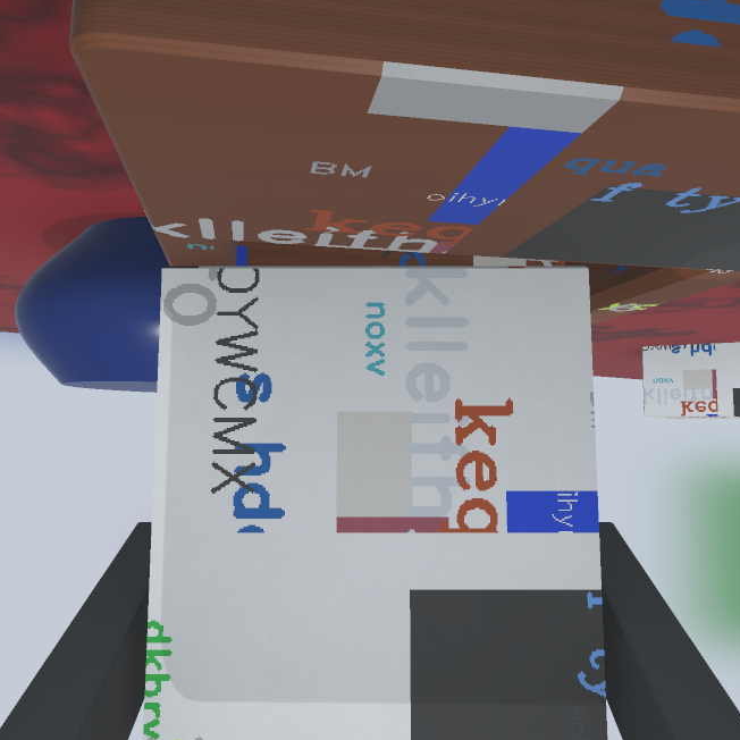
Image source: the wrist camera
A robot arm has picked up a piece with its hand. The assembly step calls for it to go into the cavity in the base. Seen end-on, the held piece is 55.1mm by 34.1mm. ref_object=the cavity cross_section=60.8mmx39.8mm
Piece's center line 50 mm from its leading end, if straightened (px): (368, 634)
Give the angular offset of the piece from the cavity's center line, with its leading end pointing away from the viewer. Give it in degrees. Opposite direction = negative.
0
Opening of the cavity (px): (433, 288)
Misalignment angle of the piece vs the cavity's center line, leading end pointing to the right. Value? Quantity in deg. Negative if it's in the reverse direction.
-1
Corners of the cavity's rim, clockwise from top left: (229, 244), (689, 272), (565, 316), (234, 300)
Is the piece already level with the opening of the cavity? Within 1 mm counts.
Yes
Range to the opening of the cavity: 11.5 cm
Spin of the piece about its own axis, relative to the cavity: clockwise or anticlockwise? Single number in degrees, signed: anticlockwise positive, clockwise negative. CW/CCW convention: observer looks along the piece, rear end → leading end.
10
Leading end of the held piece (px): (375, 290)
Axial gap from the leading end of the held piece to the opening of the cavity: 0.8 mm
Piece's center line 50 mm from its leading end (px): (375, 634)
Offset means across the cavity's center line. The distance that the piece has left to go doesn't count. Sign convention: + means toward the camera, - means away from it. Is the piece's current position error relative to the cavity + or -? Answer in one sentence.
The error is +.
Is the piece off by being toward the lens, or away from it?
Toward the lens, 1.6 mm.
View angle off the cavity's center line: 79°
